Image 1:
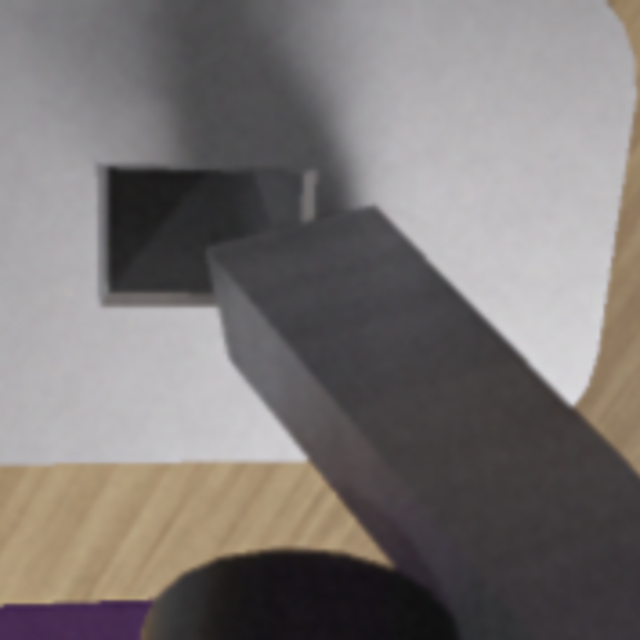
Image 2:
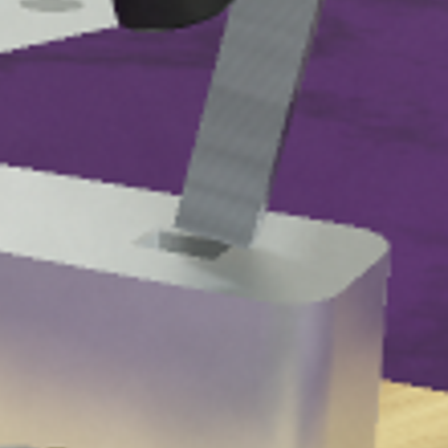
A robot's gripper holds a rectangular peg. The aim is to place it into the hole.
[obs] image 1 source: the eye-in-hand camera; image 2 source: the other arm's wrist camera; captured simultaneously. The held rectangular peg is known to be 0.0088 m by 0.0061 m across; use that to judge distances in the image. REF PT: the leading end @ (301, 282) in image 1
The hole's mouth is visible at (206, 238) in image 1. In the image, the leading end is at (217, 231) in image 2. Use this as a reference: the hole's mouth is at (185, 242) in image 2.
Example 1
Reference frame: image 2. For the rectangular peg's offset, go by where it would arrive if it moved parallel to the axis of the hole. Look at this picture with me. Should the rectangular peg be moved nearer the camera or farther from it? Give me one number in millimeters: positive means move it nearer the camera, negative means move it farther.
-2.6 mm

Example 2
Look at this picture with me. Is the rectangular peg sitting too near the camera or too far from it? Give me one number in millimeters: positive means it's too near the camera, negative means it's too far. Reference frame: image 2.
+2.6 mm

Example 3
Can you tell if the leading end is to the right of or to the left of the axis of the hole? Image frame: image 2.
right

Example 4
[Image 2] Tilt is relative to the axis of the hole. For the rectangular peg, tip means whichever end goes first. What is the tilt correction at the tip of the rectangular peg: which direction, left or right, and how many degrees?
Right, 12°

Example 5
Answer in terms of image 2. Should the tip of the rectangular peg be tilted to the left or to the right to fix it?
The tip should be tilted to the right.

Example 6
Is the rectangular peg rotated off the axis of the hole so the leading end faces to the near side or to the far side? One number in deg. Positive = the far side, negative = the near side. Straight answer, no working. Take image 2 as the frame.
+1

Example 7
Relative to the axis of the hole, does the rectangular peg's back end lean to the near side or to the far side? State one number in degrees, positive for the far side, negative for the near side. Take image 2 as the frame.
-1

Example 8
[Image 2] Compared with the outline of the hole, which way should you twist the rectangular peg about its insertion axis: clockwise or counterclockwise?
Twist it clockwise.

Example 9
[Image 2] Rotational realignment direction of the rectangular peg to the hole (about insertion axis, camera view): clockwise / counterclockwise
clockwise

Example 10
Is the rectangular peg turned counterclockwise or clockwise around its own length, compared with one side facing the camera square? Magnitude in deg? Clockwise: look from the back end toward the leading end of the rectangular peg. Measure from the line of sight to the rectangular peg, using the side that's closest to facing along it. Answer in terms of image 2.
8 deg clockwise

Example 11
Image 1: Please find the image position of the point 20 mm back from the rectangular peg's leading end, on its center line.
(470, 473)

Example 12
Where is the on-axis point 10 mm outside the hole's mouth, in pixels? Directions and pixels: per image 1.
(239, 341)

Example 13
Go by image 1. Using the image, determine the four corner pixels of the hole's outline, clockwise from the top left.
(107, 171), (305, 178), (299, 300), (108, 297)

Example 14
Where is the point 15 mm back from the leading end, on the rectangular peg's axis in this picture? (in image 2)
(250, 105)

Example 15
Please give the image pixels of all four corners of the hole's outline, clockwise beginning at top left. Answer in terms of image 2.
(134, 243), (159, 226), (235, 240), (211, 258)

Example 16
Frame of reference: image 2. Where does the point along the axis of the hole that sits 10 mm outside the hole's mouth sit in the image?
(188, 157)

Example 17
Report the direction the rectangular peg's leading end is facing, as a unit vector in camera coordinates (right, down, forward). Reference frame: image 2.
[-0.26, 0.90, 0.34]

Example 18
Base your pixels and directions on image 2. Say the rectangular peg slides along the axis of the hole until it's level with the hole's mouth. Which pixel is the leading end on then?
(216, 251)

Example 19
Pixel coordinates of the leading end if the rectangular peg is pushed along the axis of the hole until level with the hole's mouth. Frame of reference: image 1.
(292, 259)
